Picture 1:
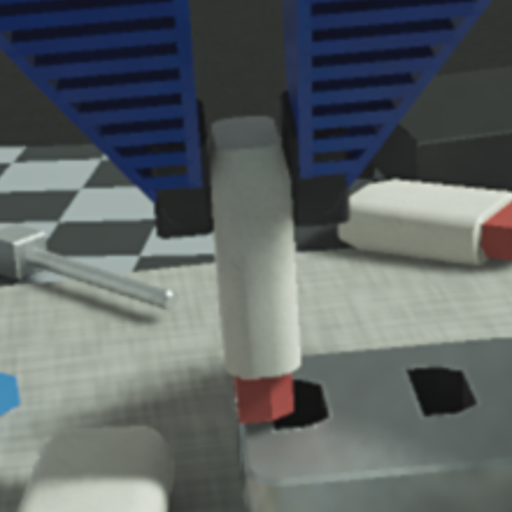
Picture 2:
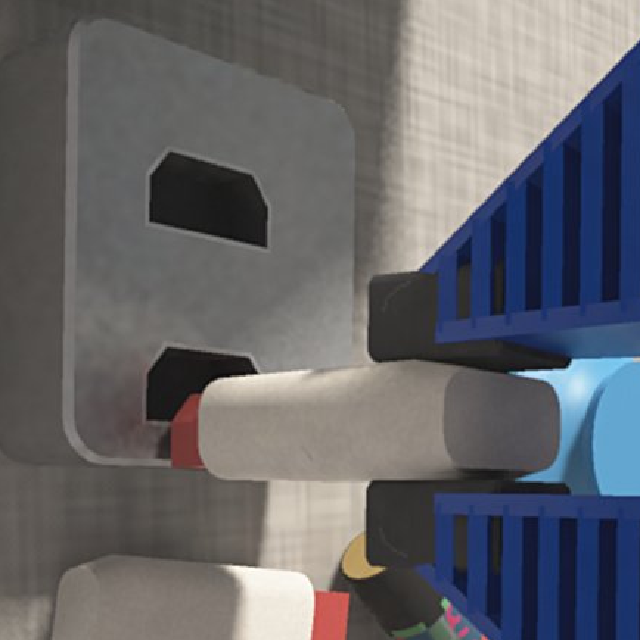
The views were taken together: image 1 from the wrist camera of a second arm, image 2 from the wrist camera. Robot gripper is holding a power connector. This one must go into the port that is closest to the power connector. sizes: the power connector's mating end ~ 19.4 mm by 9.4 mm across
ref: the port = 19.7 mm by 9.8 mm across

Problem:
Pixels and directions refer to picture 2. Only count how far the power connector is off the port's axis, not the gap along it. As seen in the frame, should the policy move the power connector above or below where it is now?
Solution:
Above
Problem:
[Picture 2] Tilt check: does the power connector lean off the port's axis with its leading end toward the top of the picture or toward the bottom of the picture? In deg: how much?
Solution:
0 degrees
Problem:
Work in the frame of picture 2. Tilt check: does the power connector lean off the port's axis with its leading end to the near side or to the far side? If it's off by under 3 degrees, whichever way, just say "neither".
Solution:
neither
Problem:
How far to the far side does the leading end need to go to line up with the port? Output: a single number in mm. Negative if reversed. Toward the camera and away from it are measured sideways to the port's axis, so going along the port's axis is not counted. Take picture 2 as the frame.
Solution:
-1.3
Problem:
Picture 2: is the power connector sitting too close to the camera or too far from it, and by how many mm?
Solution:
too far from the camera, 1.3 mm
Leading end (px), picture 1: (263, 398)
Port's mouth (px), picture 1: (297, 403)
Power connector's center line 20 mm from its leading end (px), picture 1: (255, 289)
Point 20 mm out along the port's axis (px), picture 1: (291, 296)
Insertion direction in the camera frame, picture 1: [0.09, 0.88, 0.46]
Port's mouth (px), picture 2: (208, 388)
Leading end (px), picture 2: (231, 433)
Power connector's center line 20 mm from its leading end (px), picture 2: (333, 429)
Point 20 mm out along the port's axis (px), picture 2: (311, 380)
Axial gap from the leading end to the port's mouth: 2.4 mm
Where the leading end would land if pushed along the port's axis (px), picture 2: (219, 434)
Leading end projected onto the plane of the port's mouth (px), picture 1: (263, 411)
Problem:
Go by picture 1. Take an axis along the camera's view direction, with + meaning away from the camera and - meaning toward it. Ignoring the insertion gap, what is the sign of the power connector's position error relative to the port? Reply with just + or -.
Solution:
-
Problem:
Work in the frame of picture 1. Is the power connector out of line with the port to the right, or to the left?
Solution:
left
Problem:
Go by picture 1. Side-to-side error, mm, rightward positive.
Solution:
-6.0 mm
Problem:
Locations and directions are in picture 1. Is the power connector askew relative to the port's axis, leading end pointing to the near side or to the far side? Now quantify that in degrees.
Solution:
1 degree to the near side
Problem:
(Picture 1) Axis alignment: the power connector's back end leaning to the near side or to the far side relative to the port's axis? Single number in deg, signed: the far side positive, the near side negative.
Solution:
1
